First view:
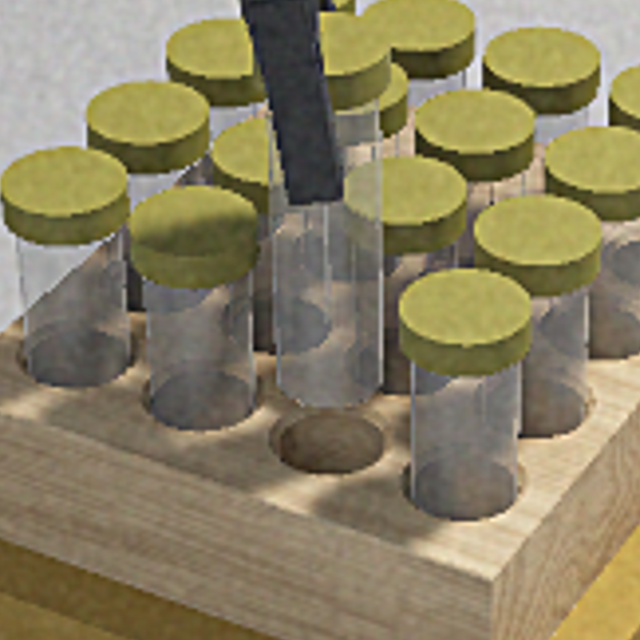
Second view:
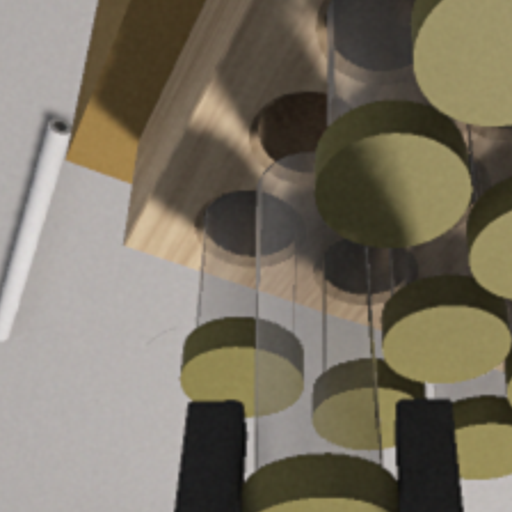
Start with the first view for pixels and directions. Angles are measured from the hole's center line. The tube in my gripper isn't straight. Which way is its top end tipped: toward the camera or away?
Away from the camera.

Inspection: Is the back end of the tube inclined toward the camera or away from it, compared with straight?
The back end is inclined 1.9° away from the camera.

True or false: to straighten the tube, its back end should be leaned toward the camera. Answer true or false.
true
